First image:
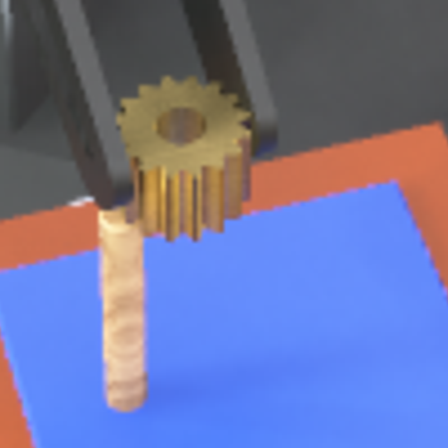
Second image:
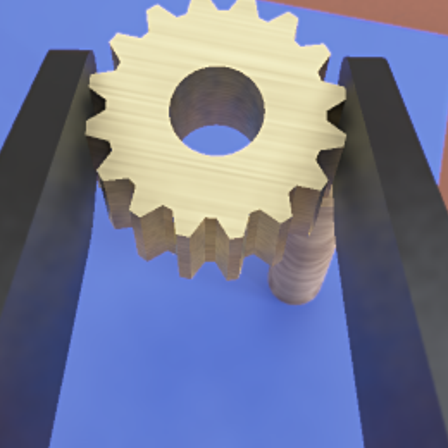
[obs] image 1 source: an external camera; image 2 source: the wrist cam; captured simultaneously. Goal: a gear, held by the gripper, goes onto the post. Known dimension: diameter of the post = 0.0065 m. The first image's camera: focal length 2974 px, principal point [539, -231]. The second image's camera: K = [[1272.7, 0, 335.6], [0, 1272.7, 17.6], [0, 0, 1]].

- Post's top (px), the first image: [121, 213]
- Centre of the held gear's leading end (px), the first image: [181, 191]
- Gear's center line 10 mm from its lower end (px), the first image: [181, 145]
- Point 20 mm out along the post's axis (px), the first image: [118, 120]
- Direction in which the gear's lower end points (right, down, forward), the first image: [-0.07, 0.77, 0.64]
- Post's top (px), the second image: [326, 169]
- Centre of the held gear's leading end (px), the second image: [215, 165]
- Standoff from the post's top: 0 mm
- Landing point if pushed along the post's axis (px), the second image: [215, 165]
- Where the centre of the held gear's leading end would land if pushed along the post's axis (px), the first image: [181, 191]
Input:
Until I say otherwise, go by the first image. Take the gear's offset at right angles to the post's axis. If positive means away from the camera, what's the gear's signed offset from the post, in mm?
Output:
+4 mm
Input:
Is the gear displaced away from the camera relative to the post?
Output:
Yes
